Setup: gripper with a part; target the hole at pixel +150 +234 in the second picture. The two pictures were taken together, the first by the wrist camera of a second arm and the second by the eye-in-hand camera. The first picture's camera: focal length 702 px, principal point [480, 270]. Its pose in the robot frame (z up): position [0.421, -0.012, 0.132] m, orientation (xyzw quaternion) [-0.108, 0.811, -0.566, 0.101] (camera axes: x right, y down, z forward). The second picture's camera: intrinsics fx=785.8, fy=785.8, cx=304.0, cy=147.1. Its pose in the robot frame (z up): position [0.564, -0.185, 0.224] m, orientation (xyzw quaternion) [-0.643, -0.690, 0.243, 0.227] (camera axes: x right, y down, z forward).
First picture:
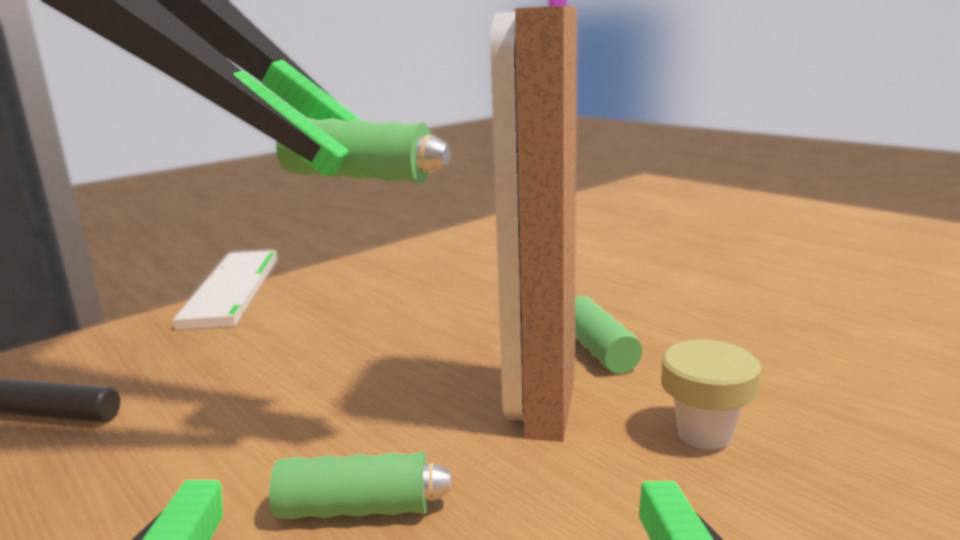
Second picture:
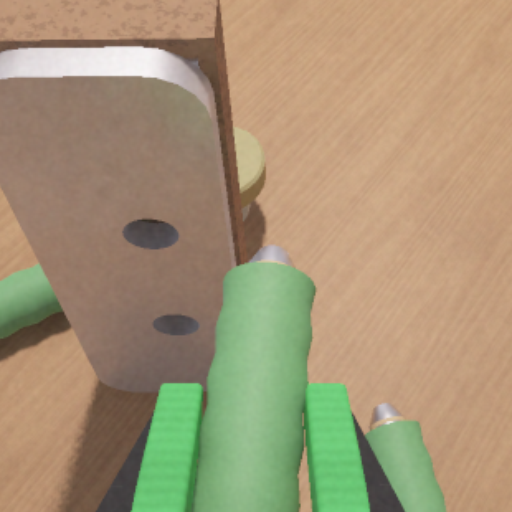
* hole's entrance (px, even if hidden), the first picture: [504, 172]
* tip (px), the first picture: [446, 155]
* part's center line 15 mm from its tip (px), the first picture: [396, 152]
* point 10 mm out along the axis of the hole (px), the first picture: [473, 172]
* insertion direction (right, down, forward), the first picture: [0.98, 0.03, -0.21]
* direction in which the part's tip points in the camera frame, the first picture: [0.96, 0.10, -0.27]
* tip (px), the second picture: [273, 253]
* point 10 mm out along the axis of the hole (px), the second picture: [145, 276]
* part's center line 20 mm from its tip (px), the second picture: [261, 351]
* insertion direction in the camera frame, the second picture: [-0.02, -0.78, 0.63]
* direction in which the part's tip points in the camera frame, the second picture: [0.07, -0.75, 0.66]
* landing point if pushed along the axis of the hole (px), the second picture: [273, 203]
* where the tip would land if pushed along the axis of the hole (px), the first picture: [486, 154]
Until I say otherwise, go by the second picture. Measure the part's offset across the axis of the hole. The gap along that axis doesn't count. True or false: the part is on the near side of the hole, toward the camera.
True
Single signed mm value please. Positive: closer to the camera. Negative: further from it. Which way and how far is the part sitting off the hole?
13.8
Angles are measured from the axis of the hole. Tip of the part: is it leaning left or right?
Right.
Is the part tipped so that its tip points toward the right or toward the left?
Its tip points toward the right.
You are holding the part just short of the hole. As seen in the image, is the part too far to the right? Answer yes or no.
Yes
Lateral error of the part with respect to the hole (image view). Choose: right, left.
Right
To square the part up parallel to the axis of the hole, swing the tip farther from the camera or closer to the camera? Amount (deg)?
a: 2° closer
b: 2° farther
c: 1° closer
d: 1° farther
a
